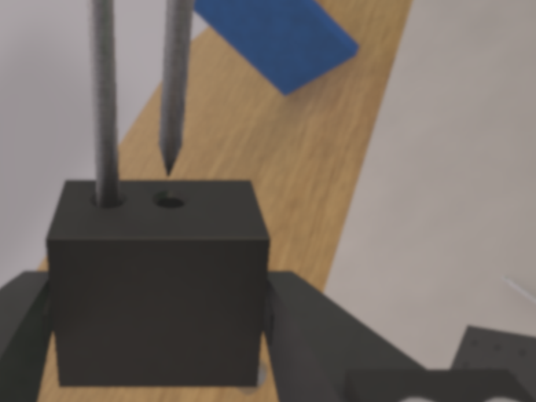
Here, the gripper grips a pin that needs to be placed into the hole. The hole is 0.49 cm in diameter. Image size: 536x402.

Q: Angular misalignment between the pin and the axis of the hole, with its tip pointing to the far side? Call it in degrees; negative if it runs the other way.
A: 4

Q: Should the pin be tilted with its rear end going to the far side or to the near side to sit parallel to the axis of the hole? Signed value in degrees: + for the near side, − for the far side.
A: -4

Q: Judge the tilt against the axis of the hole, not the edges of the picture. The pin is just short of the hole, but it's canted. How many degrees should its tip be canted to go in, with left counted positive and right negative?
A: -3°

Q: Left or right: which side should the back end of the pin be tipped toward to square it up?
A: Left

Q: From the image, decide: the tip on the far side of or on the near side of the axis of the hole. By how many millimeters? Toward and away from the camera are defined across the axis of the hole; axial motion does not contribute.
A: Near side, 1.1 mm

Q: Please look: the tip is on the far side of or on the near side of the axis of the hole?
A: Near side
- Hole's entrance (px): x=170, y=199
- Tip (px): x=168, y=175
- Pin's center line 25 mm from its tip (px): x=177, y=36
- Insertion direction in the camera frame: [0.00, 0.92, 0.40]
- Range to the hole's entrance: 10.3 cm

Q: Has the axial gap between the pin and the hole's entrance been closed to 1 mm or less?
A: No
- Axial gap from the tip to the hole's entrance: 5.2 mm
